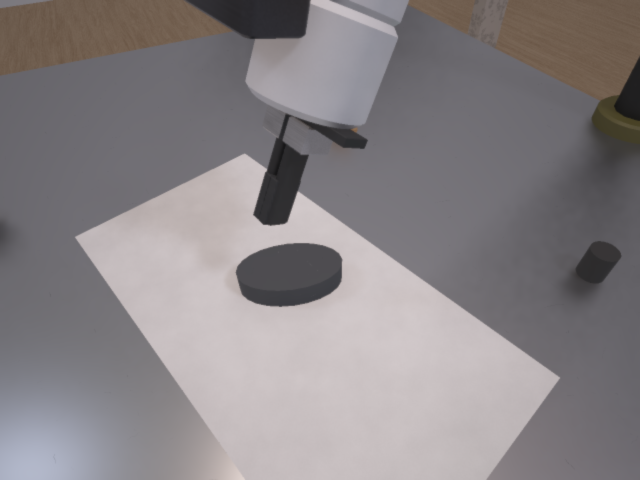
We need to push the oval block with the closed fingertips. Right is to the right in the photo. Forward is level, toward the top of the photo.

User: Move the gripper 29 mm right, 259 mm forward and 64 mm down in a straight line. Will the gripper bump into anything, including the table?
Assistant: No
